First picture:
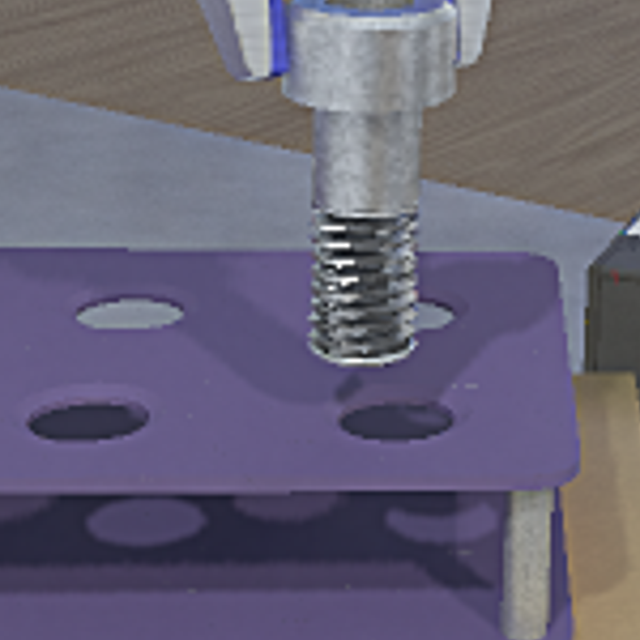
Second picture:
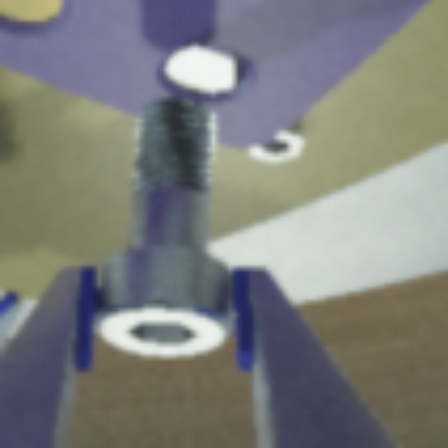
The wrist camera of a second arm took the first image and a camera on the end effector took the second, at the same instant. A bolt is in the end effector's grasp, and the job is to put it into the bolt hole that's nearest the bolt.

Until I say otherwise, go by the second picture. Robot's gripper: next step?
Move the bolt 5 mm to the right. Then slide it straight in.

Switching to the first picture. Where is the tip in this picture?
(362, 348)

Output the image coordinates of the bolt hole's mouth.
(396, 411)

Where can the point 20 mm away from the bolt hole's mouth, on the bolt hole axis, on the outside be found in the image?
(400, 241)

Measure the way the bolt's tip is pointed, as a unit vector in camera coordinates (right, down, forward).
[-0.05, 0.98, 0.18]

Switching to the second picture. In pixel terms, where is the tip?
(176, 115)

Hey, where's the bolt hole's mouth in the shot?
(207, 75)

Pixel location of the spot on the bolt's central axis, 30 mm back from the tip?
(166, 276)

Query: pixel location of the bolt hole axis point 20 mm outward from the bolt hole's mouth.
(203, 174)

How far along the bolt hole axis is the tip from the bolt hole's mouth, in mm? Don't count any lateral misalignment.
8 mm

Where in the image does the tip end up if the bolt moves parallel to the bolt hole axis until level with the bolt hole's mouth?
(178, 76)

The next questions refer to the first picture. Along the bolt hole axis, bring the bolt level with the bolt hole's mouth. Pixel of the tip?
(360, 420)
